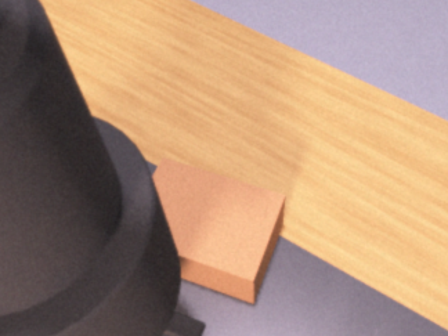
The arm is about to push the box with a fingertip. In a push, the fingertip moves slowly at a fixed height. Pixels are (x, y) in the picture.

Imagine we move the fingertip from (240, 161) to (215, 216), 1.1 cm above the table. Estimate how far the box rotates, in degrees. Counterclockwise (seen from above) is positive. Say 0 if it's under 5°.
0
